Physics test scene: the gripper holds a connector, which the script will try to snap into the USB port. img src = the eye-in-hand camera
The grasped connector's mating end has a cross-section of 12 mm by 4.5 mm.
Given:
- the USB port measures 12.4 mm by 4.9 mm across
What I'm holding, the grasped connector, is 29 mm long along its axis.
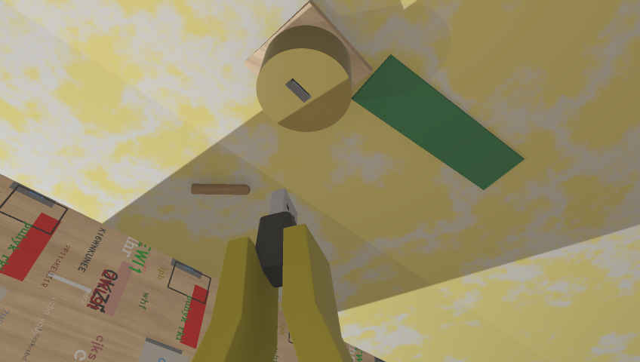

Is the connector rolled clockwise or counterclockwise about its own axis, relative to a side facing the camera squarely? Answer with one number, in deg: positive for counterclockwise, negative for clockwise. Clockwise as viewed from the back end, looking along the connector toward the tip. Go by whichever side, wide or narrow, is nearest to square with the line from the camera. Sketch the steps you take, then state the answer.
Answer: Across its tip, its midline runs from [278, 203] to [291, 200]
Square to the camera, that would run from [278, 201] to [292, 202]
So it's rolled about 25° counterclockwise
=> 25
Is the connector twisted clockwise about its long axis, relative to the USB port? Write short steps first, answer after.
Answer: Across its tip, its midline runs from [278, 203] to [291, 200]
Matched to the USB port, that would run from [280, 205] to [290, 198]
So it's rolled about 24° clockwise
=> yes
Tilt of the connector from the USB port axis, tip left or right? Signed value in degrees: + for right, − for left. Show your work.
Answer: Tip at [285, 202]
20 mm back along its center line: [280, 249]
If it were straight, that would be at [278, 252]
The difference has a component of 2.3 px right
At about 3.48 px/mm, that's 2.3 / 3.48 = 0.7 mm
Its back end leans asin(0.7 / 20) = 2° that way, so its tip points left
=> -2
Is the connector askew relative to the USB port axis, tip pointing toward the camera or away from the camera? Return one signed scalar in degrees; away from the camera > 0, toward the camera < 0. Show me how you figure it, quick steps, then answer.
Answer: Tip at [285, 202]
20 mm back along its center line: [280, 249]
If it were straight, that would be at [278, 252]
The difference has a component of 2.7 px toward the camera
At about 2.12 px/mm, that's 2.7 / 2.12 = 1.3 mm
Its back end leans asin(1.3 / 20) = 4° that way, so its tip points away from the camera
=> 4
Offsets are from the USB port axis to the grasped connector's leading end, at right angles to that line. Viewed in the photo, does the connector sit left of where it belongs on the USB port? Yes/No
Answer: No
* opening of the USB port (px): [298, 90]
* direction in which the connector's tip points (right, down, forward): [-0.01, -0.62, 0.78]
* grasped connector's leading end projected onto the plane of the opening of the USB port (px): [301, 92]
